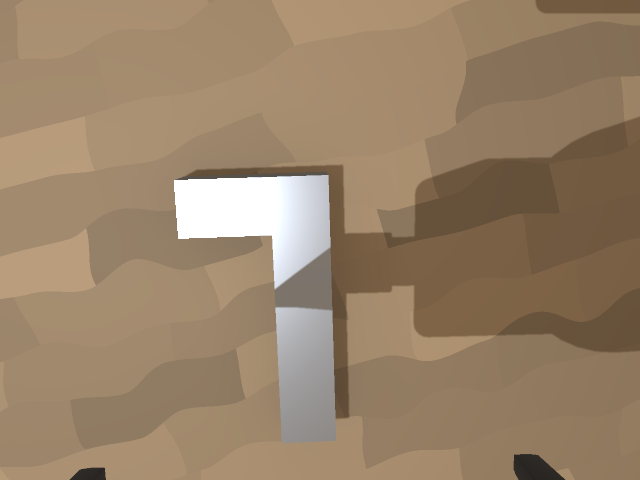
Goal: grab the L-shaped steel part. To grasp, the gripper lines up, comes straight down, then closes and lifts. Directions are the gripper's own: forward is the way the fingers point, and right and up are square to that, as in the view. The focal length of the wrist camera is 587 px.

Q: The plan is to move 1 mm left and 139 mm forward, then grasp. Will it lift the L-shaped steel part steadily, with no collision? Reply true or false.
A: true

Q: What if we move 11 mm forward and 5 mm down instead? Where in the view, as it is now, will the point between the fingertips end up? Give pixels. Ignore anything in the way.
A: [311, 463]
